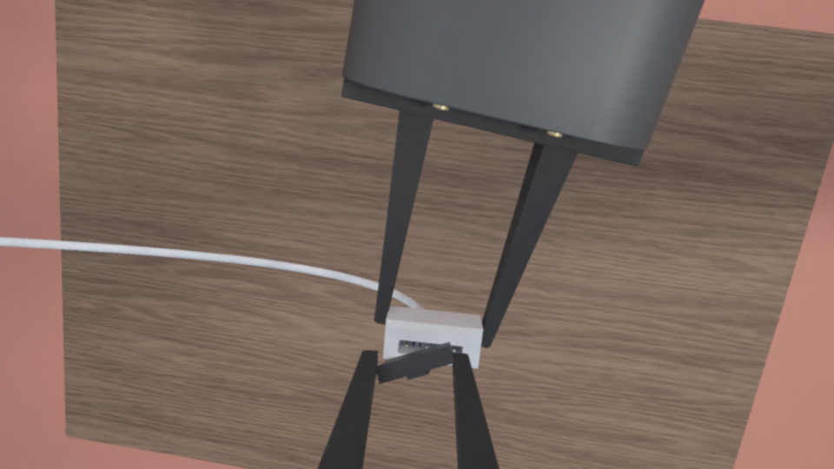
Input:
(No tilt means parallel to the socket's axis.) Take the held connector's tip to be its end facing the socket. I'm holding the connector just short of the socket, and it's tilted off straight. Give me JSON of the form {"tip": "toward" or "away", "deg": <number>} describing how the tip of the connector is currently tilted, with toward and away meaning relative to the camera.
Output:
{"tip": "away", "deg": 19}

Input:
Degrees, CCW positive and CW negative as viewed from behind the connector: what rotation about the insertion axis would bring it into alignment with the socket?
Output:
-23°

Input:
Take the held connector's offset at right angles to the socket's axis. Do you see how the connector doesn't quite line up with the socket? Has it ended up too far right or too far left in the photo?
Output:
It's ended up too far left.

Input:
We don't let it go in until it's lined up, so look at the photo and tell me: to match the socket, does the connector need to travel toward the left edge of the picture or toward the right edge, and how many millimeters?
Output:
Toward the right edge, 3 mm

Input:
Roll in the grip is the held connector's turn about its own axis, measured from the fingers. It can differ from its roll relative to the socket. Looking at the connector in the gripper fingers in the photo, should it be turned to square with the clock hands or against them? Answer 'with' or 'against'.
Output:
with

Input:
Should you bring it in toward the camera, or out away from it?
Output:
Out away from it

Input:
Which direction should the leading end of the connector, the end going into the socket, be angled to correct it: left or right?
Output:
left
